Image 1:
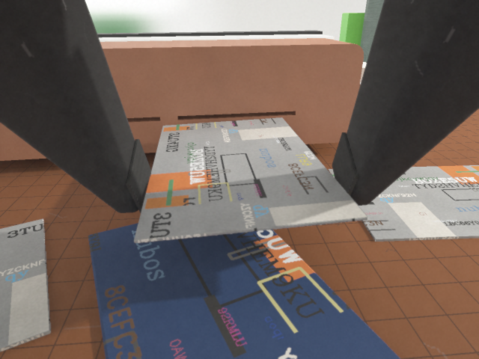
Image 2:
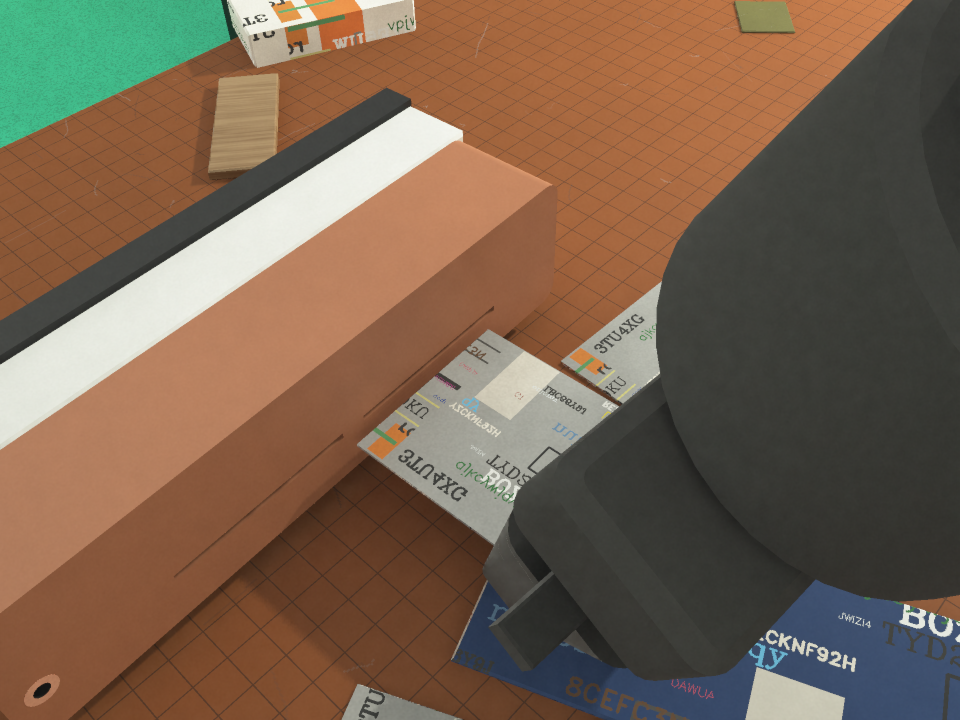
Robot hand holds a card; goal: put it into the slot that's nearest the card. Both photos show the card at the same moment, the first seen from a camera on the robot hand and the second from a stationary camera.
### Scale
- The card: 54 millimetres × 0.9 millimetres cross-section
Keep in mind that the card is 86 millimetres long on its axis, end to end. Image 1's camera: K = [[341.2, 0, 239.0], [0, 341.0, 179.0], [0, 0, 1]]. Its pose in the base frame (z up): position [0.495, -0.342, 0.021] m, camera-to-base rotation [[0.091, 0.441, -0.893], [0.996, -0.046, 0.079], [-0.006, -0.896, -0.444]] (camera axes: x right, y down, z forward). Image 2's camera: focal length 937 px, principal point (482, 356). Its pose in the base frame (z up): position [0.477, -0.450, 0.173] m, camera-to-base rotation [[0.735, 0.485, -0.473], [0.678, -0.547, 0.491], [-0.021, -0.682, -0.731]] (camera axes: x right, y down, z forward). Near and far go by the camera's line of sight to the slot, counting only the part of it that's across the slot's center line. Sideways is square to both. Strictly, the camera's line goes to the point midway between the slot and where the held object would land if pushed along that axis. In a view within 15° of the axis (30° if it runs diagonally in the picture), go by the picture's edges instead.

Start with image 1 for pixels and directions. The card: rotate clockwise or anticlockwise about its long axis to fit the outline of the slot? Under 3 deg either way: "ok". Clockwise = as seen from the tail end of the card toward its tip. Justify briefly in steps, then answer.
Across its tip, its midline runs from (166, 126) to (279, 118)
Matched to the slot, that would run from (166, 124) to (279, 119)
So it's rolled about 1° anticlockwise
Final answer: ok
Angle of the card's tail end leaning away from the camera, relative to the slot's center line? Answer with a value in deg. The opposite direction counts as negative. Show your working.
If it were straight, the card would be seen about 17° from end-on
It's seen about 17° from end-on
Its tail end leans 17 - 17 = 0°
Final answer: 0
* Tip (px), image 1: (223, 122)
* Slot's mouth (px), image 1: (237, 115)
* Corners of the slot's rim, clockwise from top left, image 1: (178, 116), (294, 111), (294, 115), (178, 120)
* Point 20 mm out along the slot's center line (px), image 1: (244, 128)
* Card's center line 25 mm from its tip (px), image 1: (229, 140)
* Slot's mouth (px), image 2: (432, 360)
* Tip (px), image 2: (425, 384)
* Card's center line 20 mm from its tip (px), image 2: (479, 419)
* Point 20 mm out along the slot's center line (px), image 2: (486, 393)
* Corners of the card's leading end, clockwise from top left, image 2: (360, 440), (484, 331), (485, 333), (360, 442)
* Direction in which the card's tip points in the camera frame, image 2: [-0.76, -0.46, 0.46]
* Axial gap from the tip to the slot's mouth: 3.6 mm
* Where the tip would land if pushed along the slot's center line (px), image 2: (416, 378)
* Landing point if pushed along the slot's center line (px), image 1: (222, 120)
